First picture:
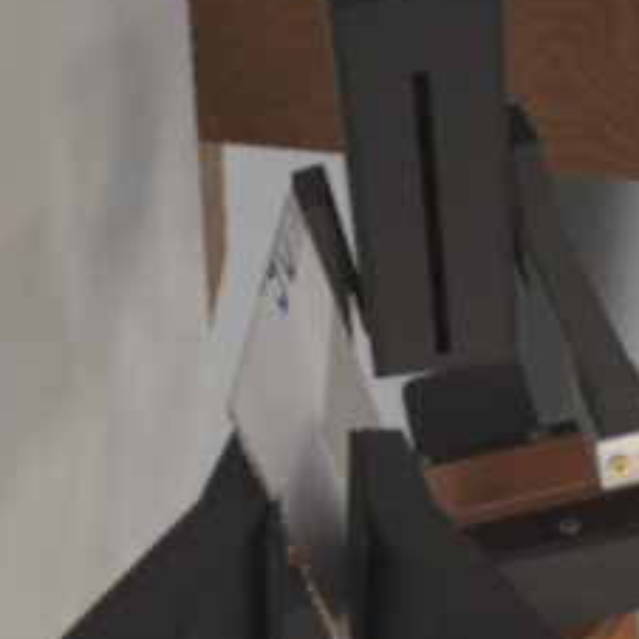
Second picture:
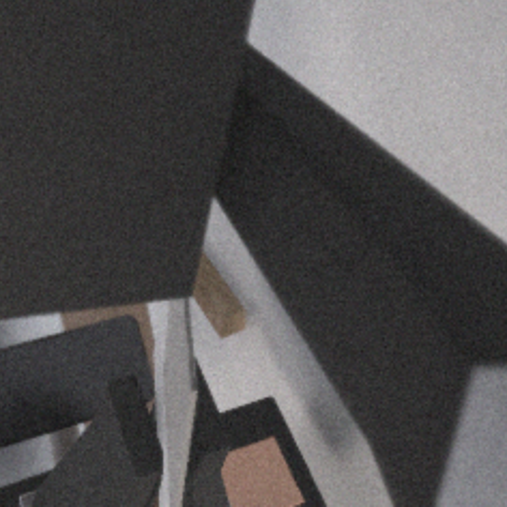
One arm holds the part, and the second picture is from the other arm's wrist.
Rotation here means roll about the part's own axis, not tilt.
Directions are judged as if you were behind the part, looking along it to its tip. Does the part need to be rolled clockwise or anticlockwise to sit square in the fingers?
Clockwise
